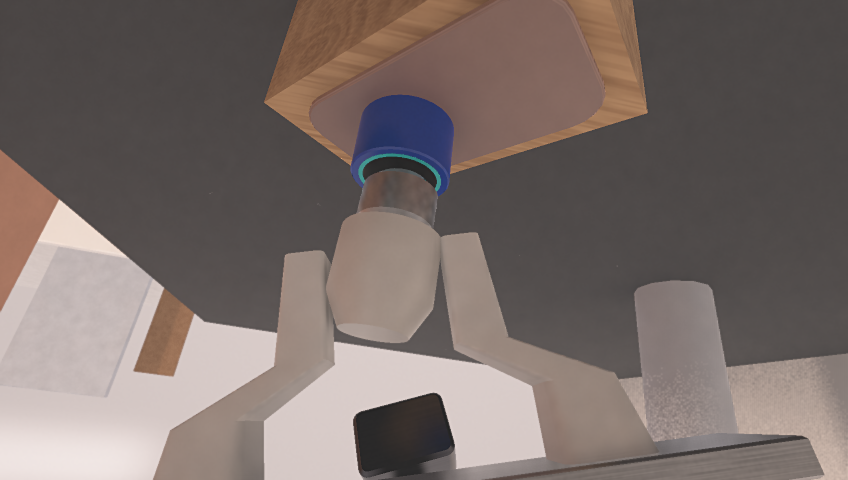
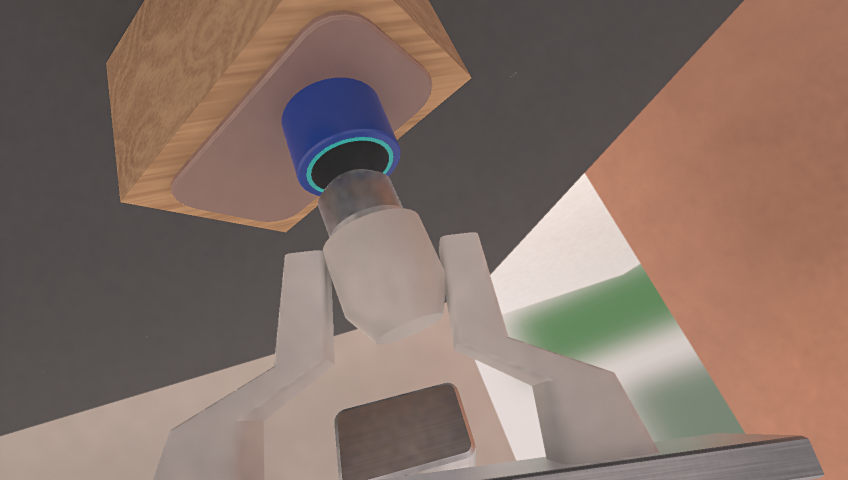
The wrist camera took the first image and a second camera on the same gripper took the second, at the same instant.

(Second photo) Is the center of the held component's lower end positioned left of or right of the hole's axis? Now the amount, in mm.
Left, 1.3 mm
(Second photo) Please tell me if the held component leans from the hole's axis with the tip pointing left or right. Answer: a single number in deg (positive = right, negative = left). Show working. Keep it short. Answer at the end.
Tip at [351, 185]
30 mm back along its center line: [399, 304]
If it were straight, that would be at [394, 305]
The difference has a component of 5.7 px right
At about 4.95 px/mm, that's 5.7 / 4.95 = 1.2 mm
Its back end leans asin(1.2 / 30) = 2° that way, so its tip points left
Answer: -2
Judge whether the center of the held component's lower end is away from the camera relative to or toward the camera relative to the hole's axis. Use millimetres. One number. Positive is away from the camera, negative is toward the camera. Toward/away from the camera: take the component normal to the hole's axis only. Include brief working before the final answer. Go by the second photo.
The second photo: tip at [351, 185], hole at [351, 167]
The first photo: tip at [402, 183], hole at [399, 178]
Let g be the gap along the axis, d the offset away from the second photo's camera, and s the offset to the right in the second photo
s ≈ -1.3 mm
In the second photo it looks 3.8 mm out along the axis: 0.82 g + 0.57 d = 3.8
In the first photo it looks 1.0 mm out along the axis: 0.85 g - 0.52 d + 0.09 s = 1.0
Solving: g = 2.9 mm, d = 2.5 mm
Answer: 2.5
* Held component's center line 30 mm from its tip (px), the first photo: [378, 307]
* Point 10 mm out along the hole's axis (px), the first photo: [394, 215]
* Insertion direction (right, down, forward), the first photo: [0.11, -0.91, 0.39]
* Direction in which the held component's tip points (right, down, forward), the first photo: [0.15, -0.90, 0.41]
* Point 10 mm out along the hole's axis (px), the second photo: [364, 204]
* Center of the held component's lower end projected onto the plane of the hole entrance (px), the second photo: [348, 175]
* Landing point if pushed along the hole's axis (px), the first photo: [404, 173]
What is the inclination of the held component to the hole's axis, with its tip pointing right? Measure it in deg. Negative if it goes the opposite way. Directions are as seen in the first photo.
2
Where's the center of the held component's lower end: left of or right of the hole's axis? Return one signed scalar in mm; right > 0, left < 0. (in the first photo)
0.8
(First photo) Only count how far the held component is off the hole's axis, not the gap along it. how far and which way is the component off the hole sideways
0.8 mm right
